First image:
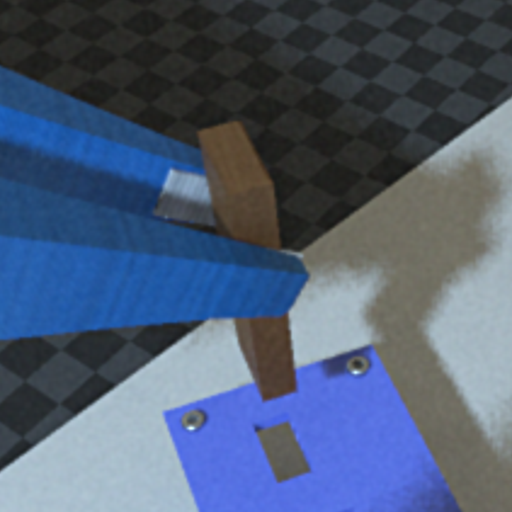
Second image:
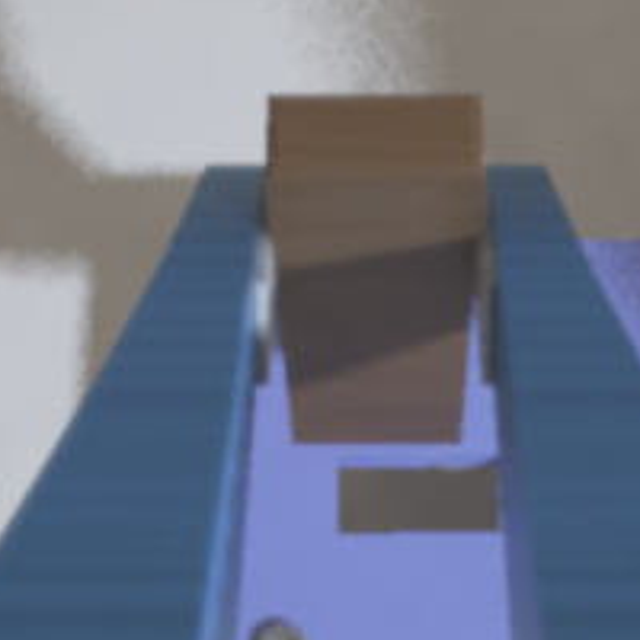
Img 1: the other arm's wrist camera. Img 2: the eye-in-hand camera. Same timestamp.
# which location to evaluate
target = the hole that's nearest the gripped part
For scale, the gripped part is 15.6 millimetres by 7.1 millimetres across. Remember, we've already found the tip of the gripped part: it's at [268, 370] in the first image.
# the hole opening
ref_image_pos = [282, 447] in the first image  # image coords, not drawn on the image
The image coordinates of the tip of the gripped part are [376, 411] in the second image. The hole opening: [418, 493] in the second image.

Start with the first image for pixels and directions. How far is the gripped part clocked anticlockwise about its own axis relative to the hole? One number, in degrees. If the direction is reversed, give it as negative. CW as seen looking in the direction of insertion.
-1
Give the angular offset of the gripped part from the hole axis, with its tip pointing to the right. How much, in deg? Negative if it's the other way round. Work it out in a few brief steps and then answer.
Tip at [268, 370]
50 mm back along its center line: [236, 168]
If it were straight, that would be at [236, 168]
The difference has a component of 0.0 px to the right
At about 6.5 px/mm, that's 0.0 / 6.5 = 0.0 mm
Its tail end leans asin(0.0 / 50) = 0° that way
Answer: 0
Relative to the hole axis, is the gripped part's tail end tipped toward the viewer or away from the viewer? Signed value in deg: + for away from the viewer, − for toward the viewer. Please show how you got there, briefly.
Tip at [268, 370]
50 mm back along its center line: [236, 168]
If it were straight, that would be at [236, 168]
The difference has a component of 0.0 px away from the viewer
At about 4.33 px/mm, that's 0.0 / 4.33 = 0.0 mm
Its tail end leans asin(0.0 / 50) = 0° that way
Answer: 0
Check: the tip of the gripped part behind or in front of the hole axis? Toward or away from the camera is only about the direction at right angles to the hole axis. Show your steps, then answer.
The first image: tip at [268, 370], hole at [282, 447]
The second image: tip at [376, 411], hole at [418, 493]
Let g be the gap along the axis, d the offset away from the first image's camera, and s the offset to the right in the first image
s ≈ -0.5 mm
In the first image it looks 15.6 mm out along the axis: 0.56 g + 0.83 d = 15.6
In the second image it looks -4.2 mm across the axis (right is positive): -0.99 d + 0.15 s = -4.2
Solving: g = 21.7 mm, d = 4.2 mm
Answer: behind
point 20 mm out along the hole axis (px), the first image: [273, 390]
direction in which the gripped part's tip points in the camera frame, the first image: [0.00, 0.54, 0.84]
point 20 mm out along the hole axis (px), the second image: [421, 421]
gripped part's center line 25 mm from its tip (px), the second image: [375, 297]
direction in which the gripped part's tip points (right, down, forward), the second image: [0.00, 0.55, 0.84]
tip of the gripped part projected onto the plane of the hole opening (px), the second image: [377, 490]
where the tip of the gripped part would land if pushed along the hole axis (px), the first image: [277, 431]
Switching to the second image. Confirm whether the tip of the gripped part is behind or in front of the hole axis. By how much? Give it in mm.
0.3 mm behind
